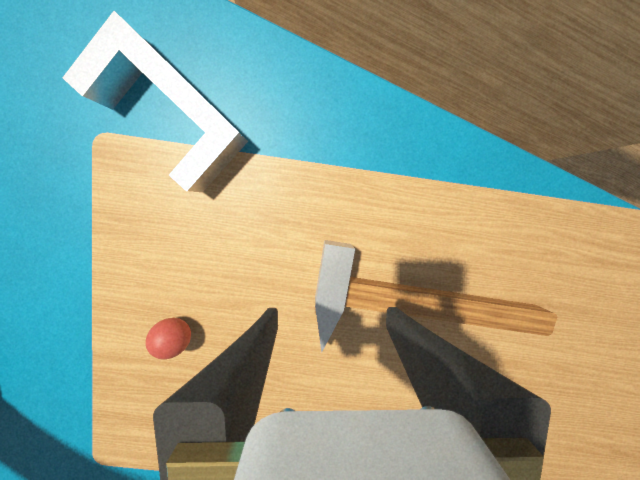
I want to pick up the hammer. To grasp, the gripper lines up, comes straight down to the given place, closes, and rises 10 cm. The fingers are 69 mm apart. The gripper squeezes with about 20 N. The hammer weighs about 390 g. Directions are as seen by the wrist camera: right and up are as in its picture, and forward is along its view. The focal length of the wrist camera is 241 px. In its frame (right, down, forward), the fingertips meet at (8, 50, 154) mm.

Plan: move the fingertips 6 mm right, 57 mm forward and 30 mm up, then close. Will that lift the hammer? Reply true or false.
true

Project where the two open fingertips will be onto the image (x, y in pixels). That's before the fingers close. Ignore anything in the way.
(295, 262) and (374, 262)

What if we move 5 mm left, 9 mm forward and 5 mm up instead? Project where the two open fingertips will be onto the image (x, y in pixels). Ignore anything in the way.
(273, 306) and (375, 306)

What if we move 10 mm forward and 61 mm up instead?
(280, 223) and (382, 222)

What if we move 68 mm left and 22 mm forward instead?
(189, 308) and (284, 307)

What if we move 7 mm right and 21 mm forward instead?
(293, 308) and (388, 308)

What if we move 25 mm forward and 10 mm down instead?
(283, 320) and (377, 319)

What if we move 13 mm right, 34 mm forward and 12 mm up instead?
(302, 289) and (391, 288)

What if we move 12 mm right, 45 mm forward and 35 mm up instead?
(302, 258) and (386, 258)
